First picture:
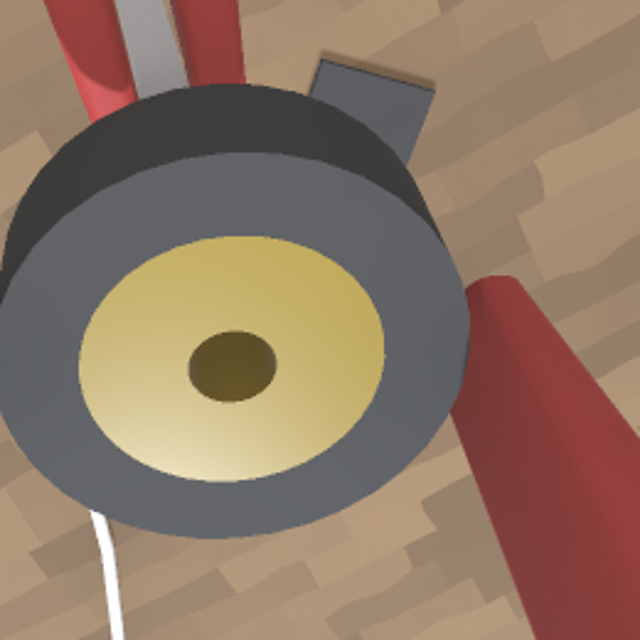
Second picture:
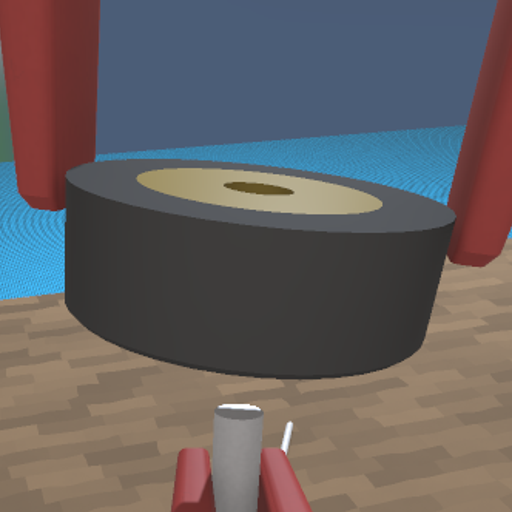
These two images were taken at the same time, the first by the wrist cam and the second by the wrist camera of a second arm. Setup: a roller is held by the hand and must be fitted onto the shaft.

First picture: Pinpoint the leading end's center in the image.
(218, 280)
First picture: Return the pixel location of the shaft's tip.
(196, 215)
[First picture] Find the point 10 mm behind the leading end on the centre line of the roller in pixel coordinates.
(227, 339)
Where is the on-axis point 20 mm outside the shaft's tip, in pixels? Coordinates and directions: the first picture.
(228, 334)
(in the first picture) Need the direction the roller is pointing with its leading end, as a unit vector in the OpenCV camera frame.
[-0.06, -0.56, 0.83]
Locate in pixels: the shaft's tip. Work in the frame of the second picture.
(238, 411)
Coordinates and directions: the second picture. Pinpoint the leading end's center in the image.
(242, 312)
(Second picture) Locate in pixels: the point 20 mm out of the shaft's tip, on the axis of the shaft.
(247, 253)
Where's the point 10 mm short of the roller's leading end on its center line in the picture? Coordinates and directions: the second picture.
(253, 228)
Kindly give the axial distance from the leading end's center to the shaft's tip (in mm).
13 mm
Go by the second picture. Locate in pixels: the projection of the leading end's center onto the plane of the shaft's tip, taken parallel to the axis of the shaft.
(237, 414)
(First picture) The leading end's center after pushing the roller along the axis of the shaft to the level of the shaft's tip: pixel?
(197, 205)
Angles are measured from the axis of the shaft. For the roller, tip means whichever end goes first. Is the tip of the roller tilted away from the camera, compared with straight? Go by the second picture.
Yes
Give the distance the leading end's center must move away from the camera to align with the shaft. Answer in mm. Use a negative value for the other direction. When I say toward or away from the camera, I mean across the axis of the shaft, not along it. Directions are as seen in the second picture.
1
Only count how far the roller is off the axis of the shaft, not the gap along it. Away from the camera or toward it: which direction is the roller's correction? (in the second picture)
Away from the camera.
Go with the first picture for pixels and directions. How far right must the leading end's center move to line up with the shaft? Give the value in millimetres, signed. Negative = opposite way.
0
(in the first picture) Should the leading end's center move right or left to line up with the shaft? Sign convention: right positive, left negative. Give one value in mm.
0
